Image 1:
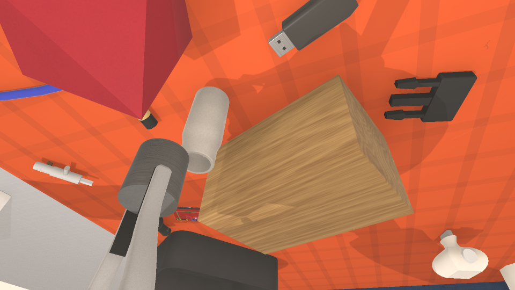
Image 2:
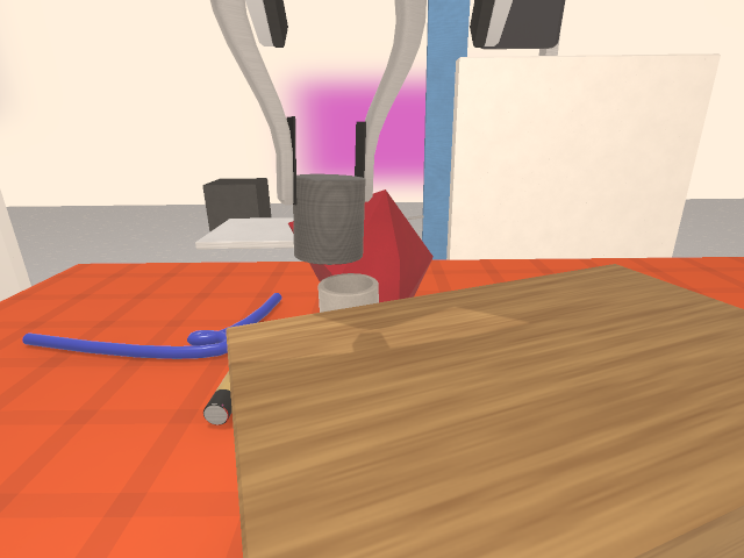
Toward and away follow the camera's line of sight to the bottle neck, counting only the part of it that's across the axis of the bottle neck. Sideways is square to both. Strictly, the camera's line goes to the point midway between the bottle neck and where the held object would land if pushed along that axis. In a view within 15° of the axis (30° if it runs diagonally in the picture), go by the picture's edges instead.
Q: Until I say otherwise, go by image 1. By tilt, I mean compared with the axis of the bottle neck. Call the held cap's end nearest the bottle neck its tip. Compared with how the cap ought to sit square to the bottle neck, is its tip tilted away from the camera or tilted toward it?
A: Away from the camera

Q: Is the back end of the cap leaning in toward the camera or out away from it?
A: toward

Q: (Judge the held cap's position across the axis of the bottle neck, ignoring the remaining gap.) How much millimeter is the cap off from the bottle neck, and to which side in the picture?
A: 17.9 mm to the left

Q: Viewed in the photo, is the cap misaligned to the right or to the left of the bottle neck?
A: Left

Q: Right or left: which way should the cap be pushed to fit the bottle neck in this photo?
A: It should be pushed to the right.

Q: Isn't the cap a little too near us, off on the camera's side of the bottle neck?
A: Yes

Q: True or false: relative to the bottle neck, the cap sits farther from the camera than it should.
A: False

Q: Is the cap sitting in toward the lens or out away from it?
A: in
